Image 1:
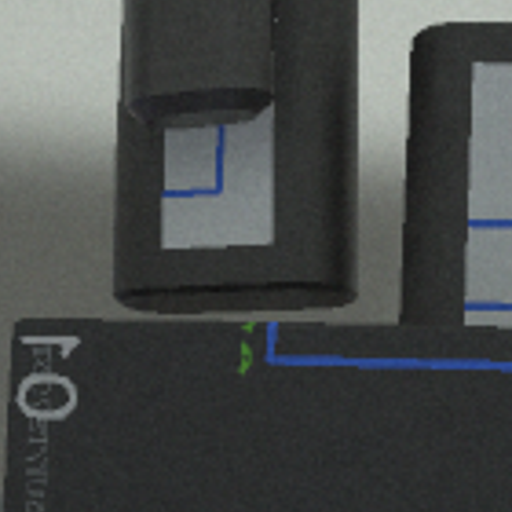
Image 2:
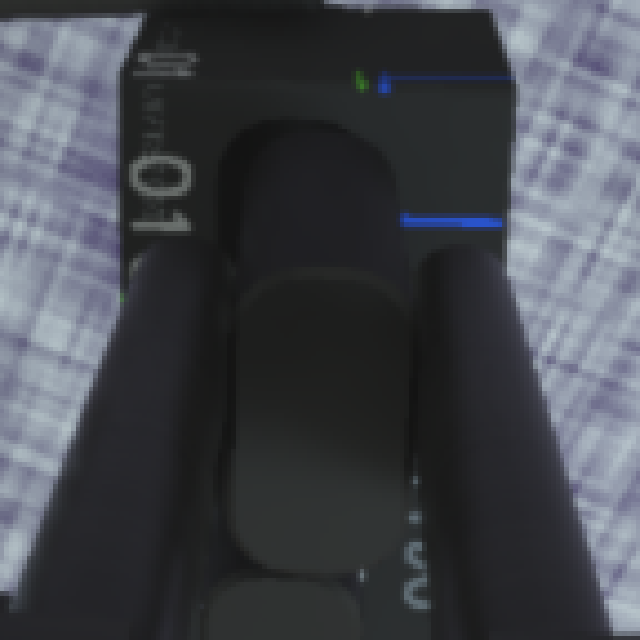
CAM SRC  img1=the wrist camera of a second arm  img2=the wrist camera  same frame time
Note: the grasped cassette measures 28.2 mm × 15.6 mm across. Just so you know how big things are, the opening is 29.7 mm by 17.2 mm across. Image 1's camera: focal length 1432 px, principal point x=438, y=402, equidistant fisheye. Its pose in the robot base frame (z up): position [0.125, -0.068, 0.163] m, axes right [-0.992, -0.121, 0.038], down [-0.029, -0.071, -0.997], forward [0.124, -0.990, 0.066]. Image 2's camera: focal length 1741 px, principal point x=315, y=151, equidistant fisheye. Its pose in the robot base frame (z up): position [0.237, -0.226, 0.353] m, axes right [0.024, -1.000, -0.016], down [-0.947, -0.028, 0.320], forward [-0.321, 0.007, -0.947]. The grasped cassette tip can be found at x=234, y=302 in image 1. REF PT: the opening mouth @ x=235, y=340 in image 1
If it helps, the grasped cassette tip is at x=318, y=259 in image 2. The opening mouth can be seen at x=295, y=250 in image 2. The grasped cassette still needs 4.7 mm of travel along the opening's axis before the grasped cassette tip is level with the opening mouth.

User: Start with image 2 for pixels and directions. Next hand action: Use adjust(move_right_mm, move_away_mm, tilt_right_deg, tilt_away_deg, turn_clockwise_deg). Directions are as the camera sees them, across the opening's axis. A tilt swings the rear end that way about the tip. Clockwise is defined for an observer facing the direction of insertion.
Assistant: adjust(-2.5, 1.1, -1, 3, 0)

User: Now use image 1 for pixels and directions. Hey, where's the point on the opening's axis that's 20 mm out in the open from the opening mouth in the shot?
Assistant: x=245, y=166

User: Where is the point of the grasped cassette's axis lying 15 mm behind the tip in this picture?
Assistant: x=236, y=175

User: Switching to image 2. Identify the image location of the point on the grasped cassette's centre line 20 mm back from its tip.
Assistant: x=319, y=329

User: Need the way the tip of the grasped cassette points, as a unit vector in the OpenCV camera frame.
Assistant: [0.00, -0.27, 0.96]

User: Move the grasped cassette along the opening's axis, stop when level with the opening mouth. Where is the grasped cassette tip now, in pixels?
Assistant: x=318, y=242

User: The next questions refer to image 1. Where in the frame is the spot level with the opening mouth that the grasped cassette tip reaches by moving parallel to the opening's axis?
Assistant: x=232, y=343
